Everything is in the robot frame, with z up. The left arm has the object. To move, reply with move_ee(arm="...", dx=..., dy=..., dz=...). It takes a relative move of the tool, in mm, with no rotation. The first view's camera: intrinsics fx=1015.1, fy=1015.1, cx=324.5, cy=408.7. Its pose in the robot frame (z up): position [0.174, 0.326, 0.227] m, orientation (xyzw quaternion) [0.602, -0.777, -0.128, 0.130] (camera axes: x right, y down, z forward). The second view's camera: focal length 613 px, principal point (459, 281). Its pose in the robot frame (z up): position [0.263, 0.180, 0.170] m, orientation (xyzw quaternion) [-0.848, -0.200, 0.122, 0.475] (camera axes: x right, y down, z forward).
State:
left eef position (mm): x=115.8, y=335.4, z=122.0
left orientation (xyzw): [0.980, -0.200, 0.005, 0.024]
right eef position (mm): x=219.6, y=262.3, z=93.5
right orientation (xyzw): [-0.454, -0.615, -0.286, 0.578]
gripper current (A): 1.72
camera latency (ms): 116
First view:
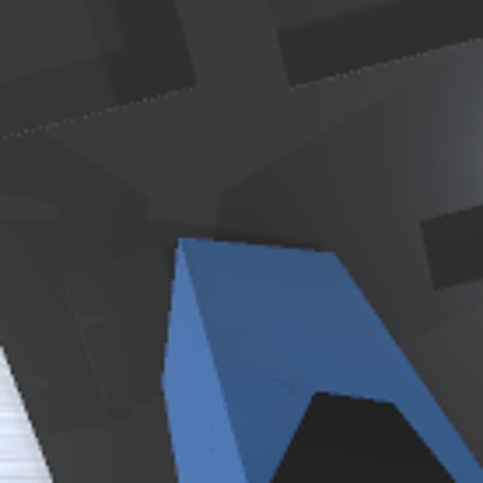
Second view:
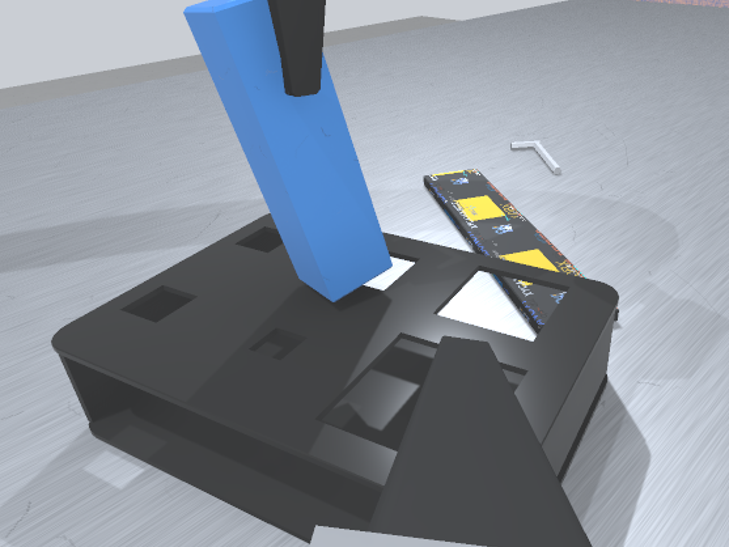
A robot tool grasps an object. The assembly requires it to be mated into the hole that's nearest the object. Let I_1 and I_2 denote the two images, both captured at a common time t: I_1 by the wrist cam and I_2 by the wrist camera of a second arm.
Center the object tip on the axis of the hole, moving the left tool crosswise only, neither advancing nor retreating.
move_ee(arm="left", dx=0.9, dy=17.3, dz=0.0)
